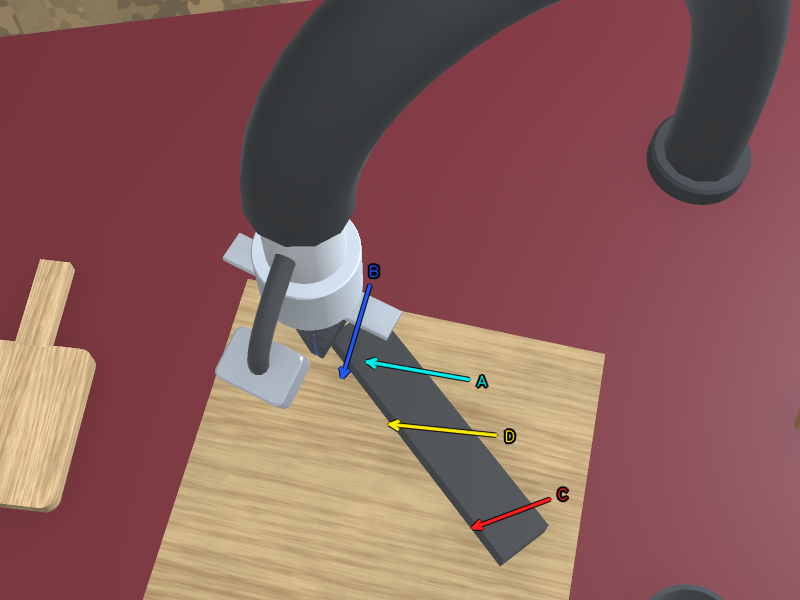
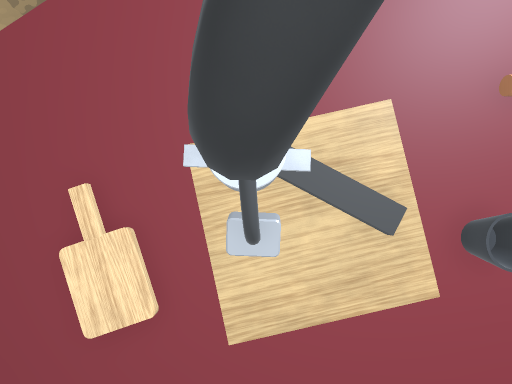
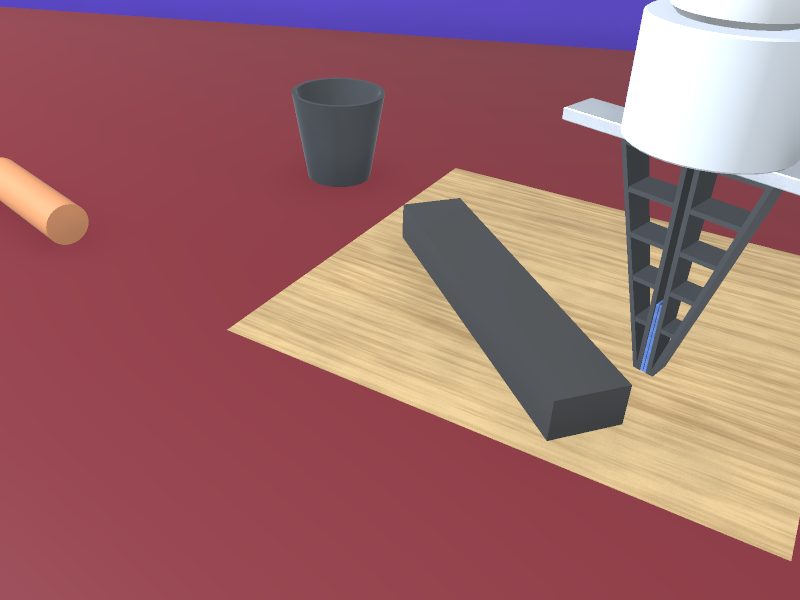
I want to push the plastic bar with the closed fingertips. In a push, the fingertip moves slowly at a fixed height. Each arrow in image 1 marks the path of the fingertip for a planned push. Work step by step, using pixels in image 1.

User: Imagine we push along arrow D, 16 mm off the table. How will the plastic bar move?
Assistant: Center of mass: (434, 431)
Path: (495, 435) to (390, 424)
Looking along the push, its line passes 1 mm right of the center of mass.
That leaves almost no lever to turn it.
Answer: It slides along with almost no turn.
